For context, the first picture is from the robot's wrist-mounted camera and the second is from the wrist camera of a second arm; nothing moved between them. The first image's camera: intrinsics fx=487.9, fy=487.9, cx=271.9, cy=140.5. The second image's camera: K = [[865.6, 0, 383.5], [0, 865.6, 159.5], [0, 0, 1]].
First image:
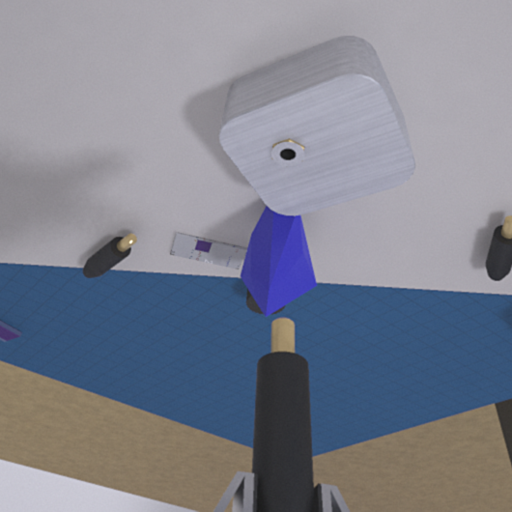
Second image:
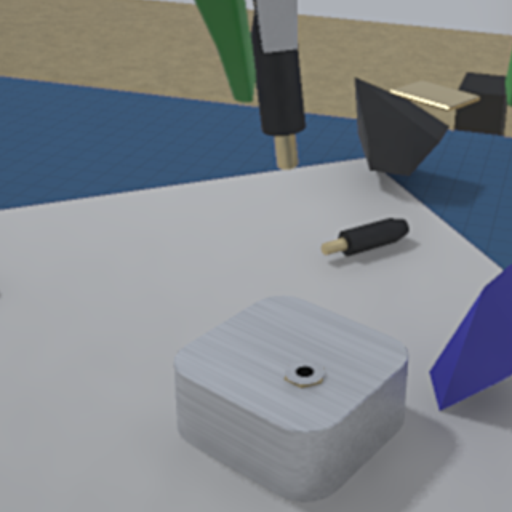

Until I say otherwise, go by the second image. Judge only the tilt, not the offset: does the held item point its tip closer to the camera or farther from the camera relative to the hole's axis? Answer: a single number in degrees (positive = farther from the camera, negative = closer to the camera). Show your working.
If it were straight, the held item would be seen about 67° from end-on
It's seen about 67° from end-on
Its back end leans 67 - 67 = 0°
=> 0
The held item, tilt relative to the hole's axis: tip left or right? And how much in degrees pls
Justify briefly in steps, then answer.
Tip at (288, 167)
30 mm back along its center line: (275, 56)
If it were straight, that would be at (289, 55)
The difference has a component of 13.1 px left
At about 4.07 px/mm, that's 13.1 / 4.07 = 3.2 mm
Its back end leans asin(3.2 / 30) = 6° that way, so its tip points right
=> 6° right
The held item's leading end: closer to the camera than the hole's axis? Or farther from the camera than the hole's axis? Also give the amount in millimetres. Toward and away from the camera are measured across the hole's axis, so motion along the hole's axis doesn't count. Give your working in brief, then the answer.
The second image: tip at (288, 167), hole at (304, 371)
The first image: tip at (282, 322), hole at (288, 154)
Let g be the gap along the axis, d the offset away from the second image's camera, and s the offset to the right in the second image
s ≈ -5.1 mm
In the second image it looks 51.8 mm out along the axis: 0.81 g + 0.59 d + 0.01 s = 51.8
In the first image it looks 0.4 mm across the axis (right is positive): 0.92 d - 0.39 s = 0.4
Solving: g = 65.3 mm, d = -1.7 mm
=> 1.7 mm closer
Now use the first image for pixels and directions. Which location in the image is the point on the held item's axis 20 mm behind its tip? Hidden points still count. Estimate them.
(282, 407)
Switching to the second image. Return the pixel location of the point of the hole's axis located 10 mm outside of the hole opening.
(305, 342)
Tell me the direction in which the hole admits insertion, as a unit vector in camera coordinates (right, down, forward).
[-0.05, 0.93, 0.37]
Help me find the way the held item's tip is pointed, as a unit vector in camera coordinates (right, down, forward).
[0.06, 0.92, 0.39]
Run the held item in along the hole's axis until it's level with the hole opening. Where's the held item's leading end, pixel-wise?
(287, 375)
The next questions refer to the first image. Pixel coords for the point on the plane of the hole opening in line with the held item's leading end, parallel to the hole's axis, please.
(289, 142)
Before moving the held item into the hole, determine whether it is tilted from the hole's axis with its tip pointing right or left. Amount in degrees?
2° left
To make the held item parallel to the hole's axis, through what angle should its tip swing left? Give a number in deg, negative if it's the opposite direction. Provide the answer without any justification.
-2
